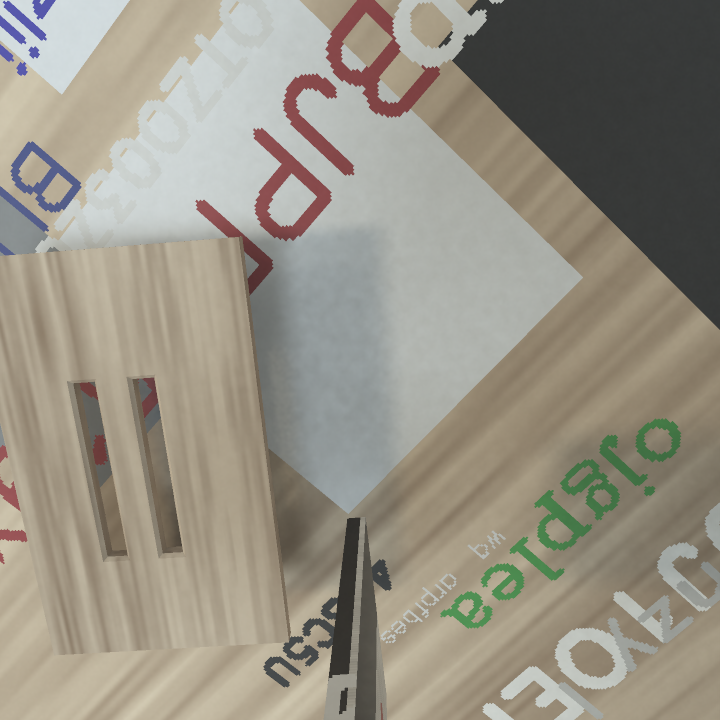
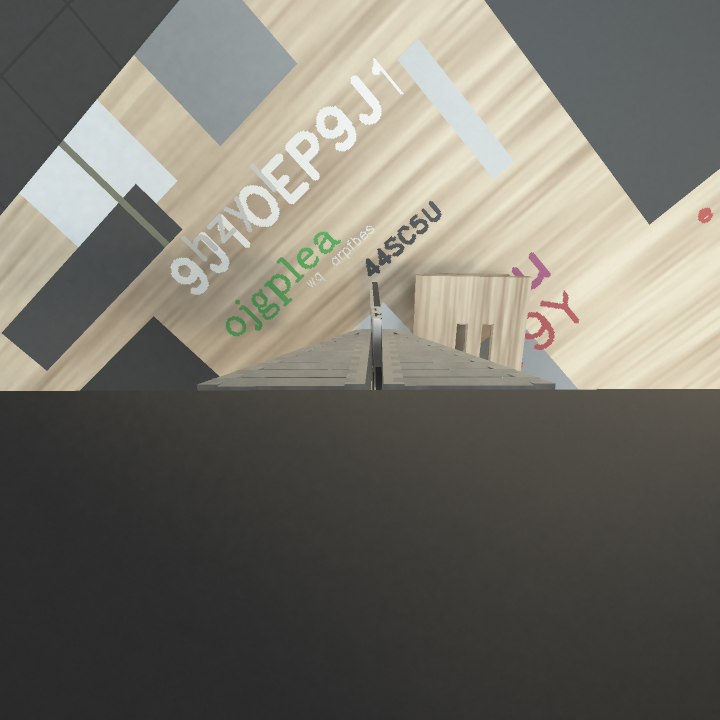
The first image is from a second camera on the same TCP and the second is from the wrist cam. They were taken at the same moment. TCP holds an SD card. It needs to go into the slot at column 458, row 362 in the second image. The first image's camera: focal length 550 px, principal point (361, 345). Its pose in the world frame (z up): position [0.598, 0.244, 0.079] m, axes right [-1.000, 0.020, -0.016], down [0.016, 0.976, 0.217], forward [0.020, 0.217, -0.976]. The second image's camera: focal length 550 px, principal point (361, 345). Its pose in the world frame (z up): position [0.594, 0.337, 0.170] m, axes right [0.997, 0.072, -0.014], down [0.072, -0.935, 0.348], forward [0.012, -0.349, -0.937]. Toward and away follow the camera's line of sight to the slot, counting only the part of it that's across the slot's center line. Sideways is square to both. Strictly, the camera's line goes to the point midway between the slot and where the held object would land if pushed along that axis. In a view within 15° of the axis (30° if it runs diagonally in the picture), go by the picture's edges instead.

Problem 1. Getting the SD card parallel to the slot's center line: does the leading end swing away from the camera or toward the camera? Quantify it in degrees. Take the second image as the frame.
away, 1 degree
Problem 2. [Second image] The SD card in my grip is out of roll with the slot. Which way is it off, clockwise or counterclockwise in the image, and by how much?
Counterclockwise, by 2°.
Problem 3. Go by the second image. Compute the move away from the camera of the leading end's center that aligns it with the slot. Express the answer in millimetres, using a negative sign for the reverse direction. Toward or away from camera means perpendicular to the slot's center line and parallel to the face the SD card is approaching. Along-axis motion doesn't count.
21.7
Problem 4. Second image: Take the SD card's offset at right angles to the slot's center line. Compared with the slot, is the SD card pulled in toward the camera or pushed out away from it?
Pulled in
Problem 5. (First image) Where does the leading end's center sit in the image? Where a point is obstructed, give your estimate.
(367, 609)
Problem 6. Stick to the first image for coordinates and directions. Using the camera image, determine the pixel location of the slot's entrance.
(157, 470)
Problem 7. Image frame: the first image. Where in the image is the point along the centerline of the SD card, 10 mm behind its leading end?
(365, 675)
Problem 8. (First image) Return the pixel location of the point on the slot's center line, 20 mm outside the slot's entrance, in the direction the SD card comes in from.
(77, 562)
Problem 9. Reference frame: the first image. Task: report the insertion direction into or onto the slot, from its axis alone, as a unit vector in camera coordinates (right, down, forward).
[0.02, -0.22, 0.98]
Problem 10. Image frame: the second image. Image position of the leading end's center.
(374, 323)
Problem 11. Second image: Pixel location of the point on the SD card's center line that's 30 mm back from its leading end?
(377, 365)
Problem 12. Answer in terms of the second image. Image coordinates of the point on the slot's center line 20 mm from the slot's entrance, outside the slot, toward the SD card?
(469, 390)
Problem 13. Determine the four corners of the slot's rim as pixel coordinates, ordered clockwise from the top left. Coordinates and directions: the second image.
(457, 324), (466, 324), (460, 399), (451, 399)
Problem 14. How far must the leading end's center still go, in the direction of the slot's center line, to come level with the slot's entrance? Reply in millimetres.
9.2 mm
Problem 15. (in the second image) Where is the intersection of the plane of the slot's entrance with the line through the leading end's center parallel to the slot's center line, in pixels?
(373, 313)
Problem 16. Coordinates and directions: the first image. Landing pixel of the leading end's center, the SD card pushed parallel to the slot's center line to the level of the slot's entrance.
(368, 562)
